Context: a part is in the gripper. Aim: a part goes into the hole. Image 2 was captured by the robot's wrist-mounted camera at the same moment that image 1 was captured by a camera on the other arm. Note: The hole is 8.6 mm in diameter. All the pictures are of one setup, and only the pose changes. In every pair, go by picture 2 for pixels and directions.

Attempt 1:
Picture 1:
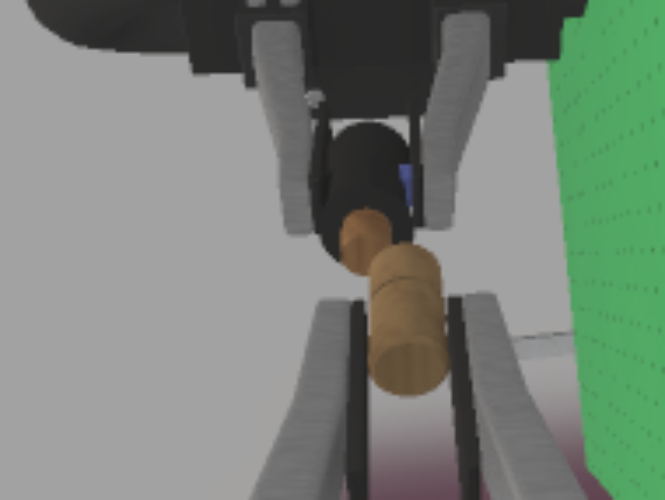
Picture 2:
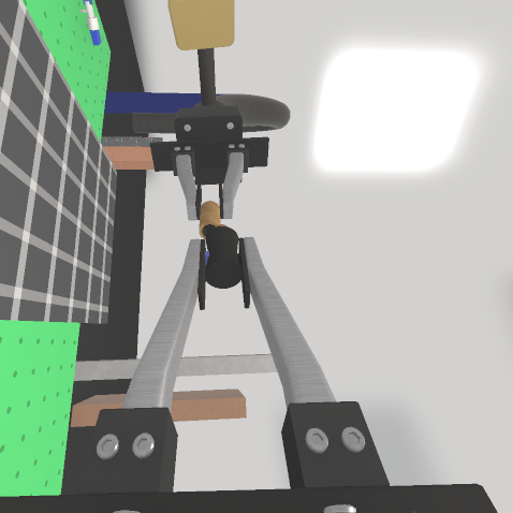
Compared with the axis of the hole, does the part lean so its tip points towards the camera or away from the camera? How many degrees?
towards, 1 degree
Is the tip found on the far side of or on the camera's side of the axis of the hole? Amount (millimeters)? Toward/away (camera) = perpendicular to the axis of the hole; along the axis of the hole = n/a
camera's side, 2.0 mm

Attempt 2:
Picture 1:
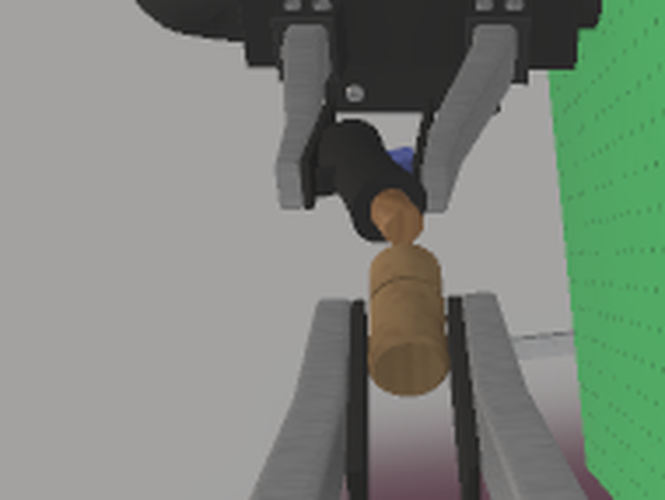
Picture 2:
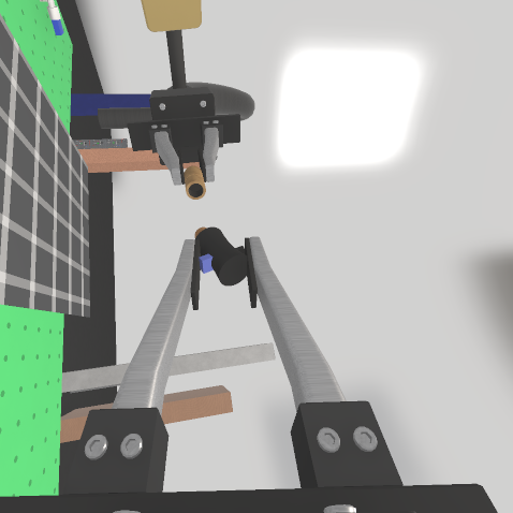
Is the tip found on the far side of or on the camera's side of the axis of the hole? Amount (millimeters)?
far side, 9.8 mm

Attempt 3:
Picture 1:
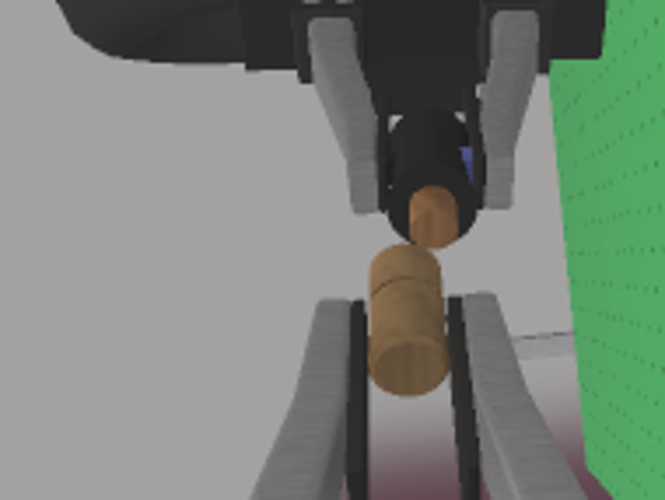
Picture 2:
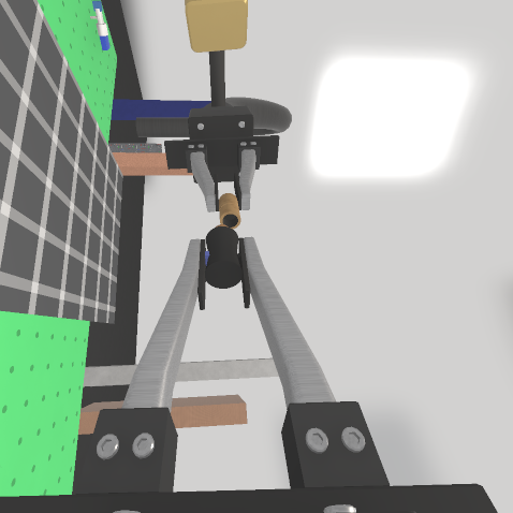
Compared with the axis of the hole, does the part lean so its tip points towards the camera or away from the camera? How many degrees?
towards, 2 degrees
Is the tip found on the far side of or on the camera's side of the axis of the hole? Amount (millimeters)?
camera's side, 1.2 mm
